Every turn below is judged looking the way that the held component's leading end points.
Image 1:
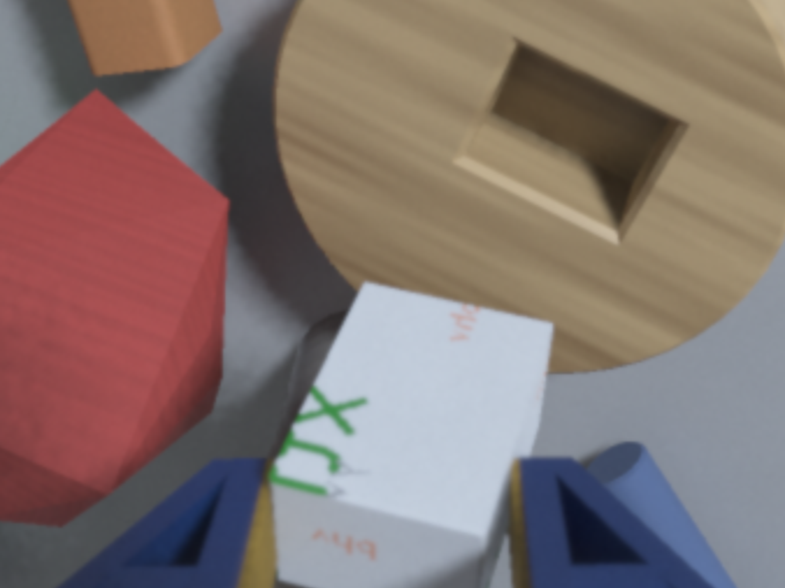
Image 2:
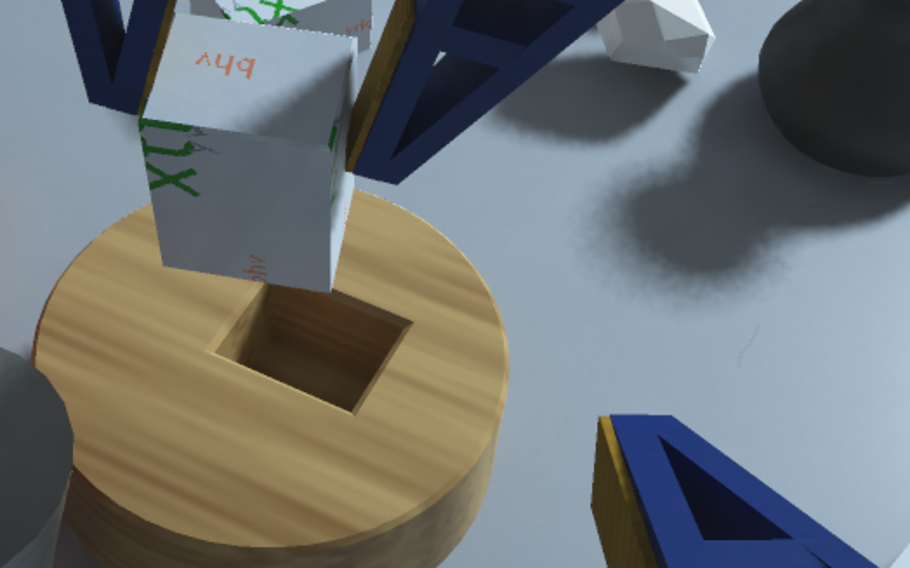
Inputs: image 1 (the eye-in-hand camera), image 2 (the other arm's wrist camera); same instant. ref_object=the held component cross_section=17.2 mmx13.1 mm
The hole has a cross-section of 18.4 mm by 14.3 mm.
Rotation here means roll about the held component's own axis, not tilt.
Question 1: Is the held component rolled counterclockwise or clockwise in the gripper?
clockwise
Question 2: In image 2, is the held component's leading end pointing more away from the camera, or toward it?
away
